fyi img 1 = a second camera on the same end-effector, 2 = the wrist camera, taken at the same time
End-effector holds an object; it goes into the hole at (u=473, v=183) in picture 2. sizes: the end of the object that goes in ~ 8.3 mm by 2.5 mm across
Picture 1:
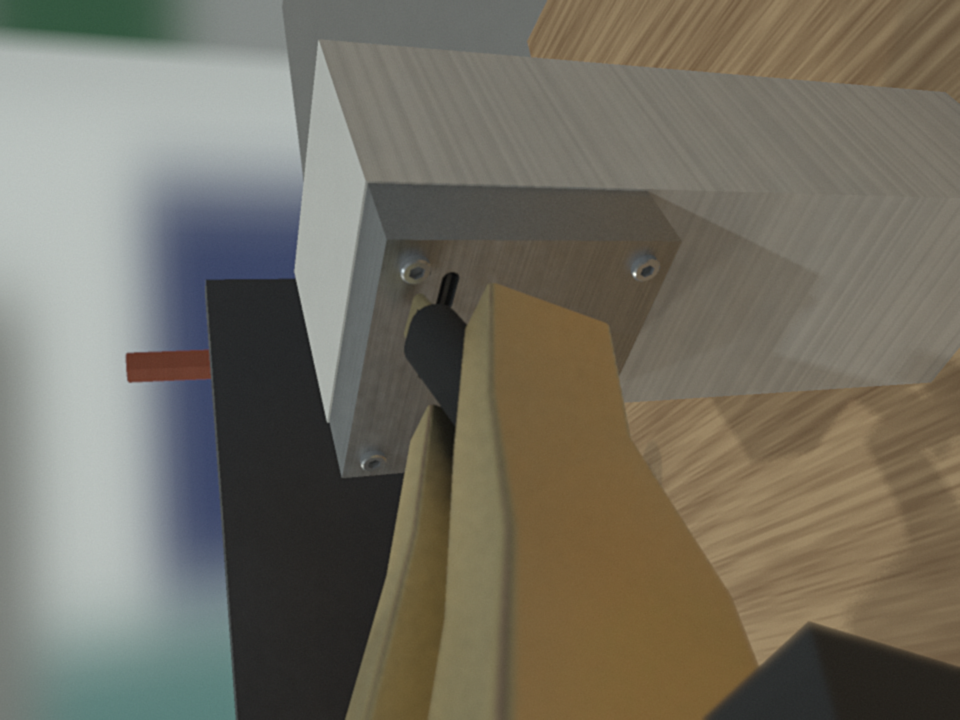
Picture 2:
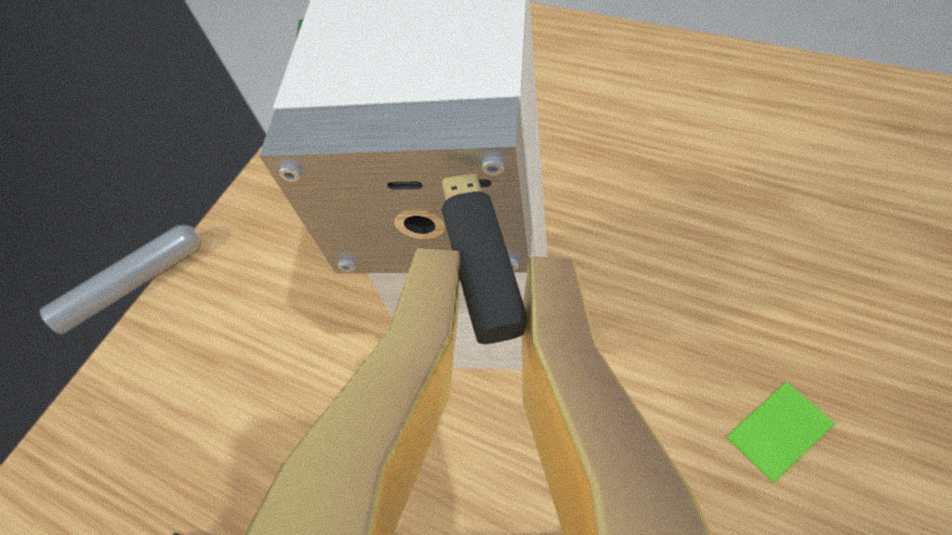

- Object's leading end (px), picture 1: [414, 316]
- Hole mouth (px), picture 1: [447, 292]
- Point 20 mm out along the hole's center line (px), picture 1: [480, 378]
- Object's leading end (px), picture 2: [458, 178]
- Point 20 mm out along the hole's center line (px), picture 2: [465, 255]
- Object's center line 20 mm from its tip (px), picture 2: [480, 252]
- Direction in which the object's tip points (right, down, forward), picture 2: [-0.24, -0.85, 0.48]
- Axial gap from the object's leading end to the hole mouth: 3.3 mm
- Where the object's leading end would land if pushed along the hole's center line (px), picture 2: [460, 167]
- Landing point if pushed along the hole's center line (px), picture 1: [410, 302]
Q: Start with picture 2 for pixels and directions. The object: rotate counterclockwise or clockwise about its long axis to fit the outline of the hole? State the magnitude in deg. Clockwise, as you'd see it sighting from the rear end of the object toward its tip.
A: 10° counterclockwise
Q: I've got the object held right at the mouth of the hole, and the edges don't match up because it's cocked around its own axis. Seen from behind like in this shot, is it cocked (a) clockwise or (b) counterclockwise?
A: a
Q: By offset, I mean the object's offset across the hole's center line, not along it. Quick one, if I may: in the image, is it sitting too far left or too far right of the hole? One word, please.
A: left
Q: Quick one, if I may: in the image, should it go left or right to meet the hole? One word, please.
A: right
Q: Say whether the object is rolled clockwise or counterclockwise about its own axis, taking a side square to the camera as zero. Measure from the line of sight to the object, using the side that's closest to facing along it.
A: Clockwise
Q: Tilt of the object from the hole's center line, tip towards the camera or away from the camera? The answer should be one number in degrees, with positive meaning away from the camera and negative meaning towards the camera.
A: 0
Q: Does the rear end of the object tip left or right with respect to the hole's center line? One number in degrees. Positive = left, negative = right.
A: -18
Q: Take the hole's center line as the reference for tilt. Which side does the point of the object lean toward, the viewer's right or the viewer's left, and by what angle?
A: The viewer's left, 18°
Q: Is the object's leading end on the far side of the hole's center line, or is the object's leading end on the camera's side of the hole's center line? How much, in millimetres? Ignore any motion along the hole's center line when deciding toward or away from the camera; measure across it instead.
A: 5.4 mm to the camera's side
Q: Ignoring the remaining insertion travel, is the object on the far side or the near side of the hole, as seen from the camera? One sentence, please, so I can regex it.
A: It is on the near side.
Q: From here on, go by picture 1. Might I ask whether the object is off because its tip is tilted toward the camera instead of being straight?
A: No
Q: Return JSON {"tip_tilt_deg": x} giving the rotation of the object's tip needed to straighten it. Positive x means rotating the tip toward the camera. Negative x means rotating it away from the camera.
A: {"tip_tilt_deg": 14}
